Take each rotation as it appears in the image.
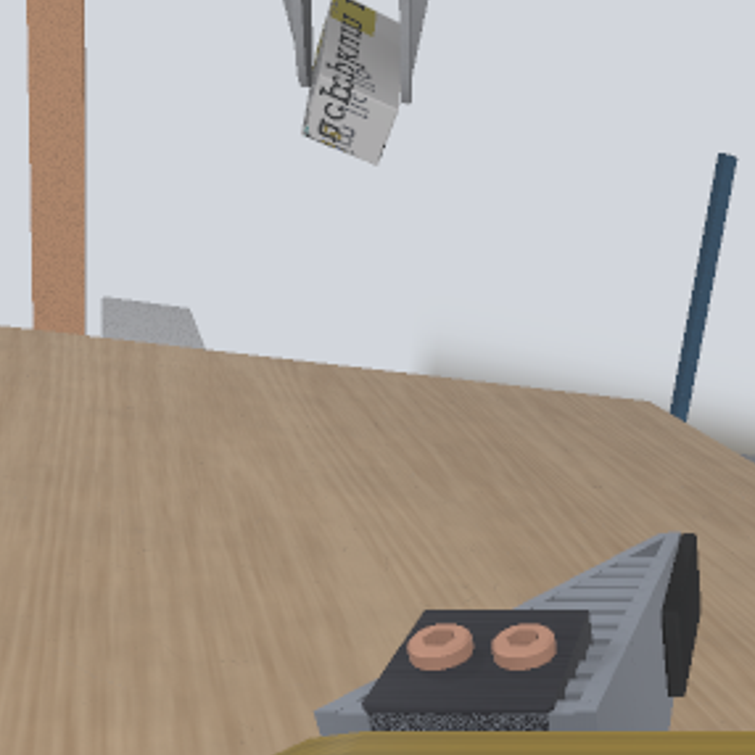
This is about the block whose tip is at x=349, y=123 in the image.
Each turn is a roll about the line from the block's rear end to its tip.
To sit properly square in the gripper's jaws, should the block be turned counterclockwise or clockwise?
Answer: counterclockwise
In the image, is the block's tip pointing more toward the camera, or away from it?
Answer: toward
